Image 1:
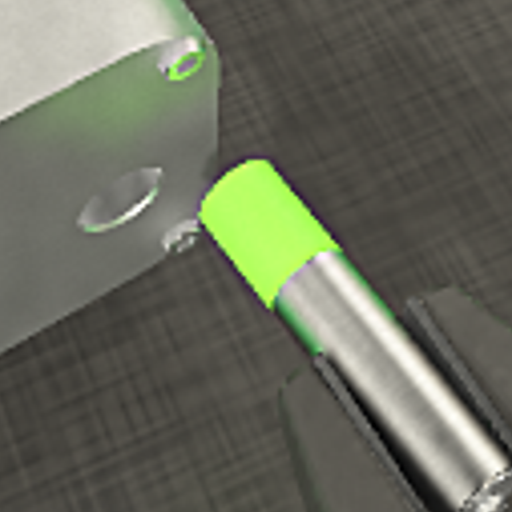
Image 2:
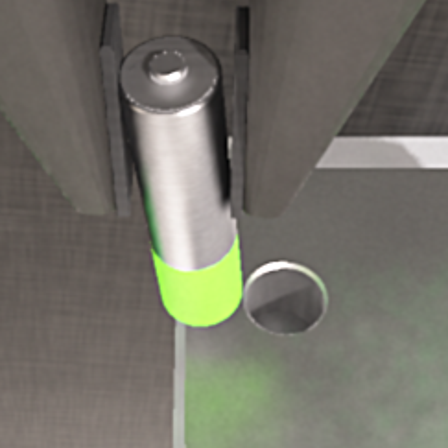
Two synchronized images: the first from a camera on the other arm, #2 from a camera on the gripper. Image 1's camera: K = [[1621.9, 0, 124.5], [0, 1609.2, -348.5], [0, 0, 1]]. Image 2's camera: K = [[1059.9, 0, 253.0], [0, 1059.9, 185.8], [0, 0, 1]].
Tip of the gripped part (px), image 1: (233, 190)
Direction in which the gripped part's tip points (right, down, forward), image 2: [0.03, 0.57, 0.82]
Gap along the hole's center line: 7.3 mm
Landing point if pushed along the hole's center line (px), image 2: (202, 320)
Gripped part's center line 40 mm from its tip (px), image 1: (460, 471)
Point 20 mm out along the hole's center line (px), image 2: (294, 211)
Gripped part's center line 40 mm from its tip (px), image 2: (172, 98)
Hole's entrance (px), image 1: (121, 200)
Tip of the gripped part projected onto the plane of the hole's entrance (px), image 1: (201, 142)
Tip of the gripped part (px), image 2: (202, 291)

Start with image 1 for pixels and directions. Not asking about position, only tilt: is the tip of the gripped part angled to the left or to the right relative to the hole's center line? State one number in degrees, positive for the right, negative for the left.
-5

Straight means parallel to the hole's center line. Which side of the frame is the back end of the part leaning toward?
Right

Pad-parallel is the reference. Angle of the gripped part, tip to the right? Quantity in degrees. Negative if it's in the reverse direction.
-4

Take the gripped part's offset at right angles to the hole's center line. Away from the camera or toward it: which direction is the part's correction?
Away from the camera.
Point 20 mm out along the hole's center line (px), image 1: (207, 340)
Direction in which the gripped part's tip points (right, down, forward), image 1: [-0.55, -0.53, 0.64]
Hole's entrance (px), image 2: (285, 298)

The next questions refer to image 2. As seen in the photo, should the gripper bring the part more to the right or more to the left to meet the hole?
It should bring it more to the right.

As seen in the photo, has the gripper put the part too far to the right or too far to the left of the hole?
It has put it too far to the left.
